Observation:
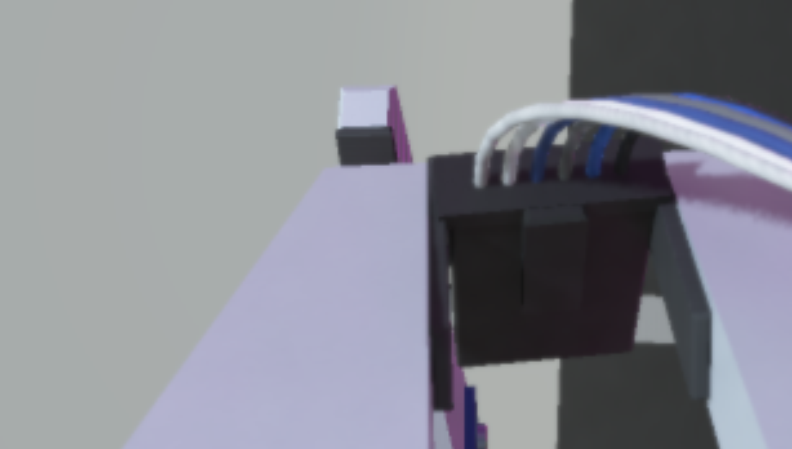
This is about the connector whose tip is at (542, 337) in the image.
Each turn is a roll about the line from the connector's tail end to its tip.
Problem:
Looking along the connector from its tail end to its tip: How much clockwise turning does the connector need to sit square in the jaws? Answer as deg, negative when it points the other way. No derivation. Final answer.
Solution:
+3
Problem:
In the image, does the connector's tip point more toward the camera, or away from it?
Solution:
away
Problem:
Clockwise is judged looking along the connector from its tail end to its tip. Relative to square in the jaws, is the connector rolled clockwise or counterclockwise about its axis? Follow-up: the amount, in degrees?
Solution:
counterclockwise, 3°
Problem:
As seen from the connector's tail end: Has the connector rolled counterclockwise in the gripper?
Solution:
yes
